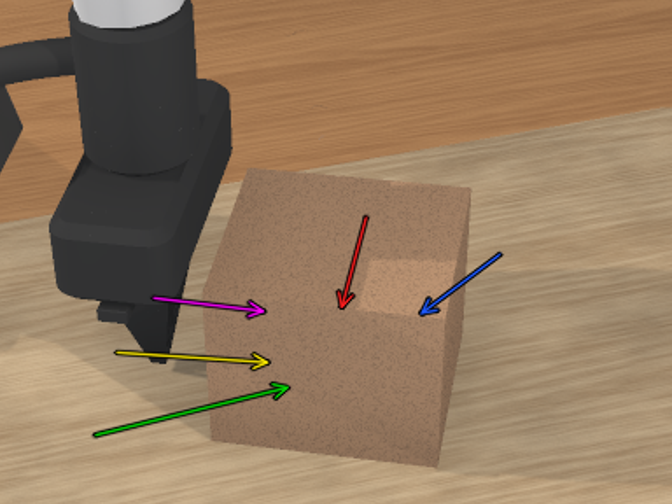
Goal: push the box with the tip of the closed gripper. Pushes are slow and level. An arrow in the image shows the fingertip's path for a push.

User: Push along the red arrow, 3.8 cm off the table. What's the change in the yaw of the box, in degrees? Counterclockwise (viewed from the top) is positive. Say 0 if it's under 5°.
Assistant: 0
